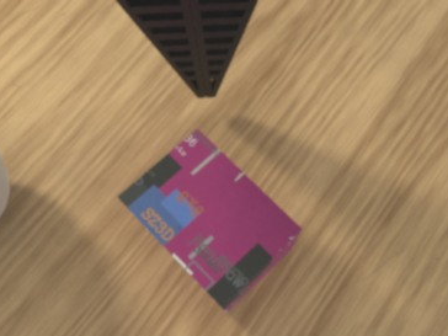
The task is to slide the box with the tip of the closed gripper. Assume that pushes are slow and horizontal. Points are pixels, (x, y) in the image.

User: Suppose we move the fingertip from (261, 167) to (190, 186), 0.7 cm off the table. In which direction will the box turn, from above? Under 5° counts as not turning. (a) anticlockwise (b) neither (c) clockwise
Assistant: a
